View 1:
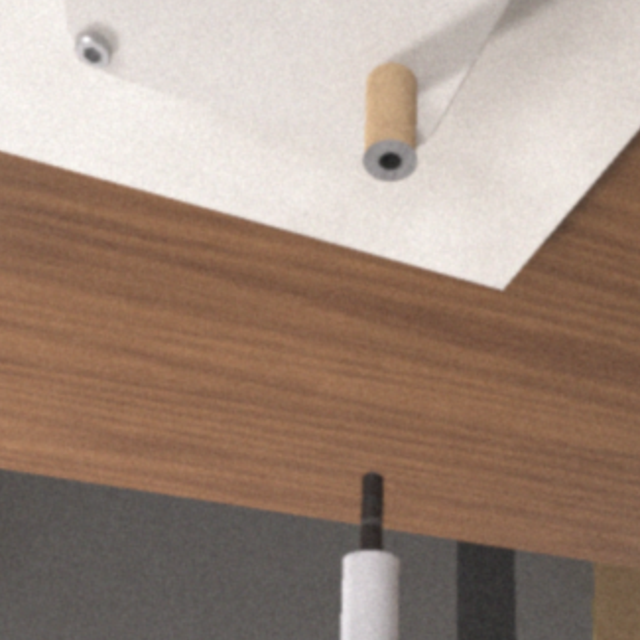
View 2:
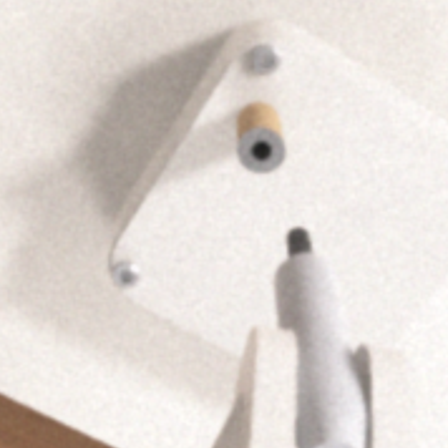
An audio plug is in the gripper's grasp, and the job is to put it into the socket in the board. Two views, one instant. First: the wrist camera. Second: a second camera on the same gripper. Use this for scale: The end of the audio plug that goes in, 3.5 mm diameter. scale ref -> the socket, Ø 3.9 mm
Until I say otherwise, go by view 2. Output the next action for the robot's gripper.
Move the audio plug 0.4 cm to the left and 0.6 cm away from the viewer. Then slide it straight in.
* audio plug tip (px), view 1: (373, 474)
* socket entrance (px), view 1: (390, 161)
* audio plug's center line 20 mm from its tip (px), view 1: (370, 598)
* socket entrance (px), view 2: (261, 151)
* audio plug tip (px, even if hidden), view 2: (297, 236)
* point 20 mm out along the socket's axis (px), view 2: (266, 193)
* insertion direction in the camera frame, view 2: [-0.08, -0.47, 0.88]
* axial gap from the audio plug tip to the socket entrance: 5.1 cm
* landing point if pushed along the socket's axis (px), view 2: (278, 116)
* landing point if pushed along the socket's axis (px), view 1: (379, 192)
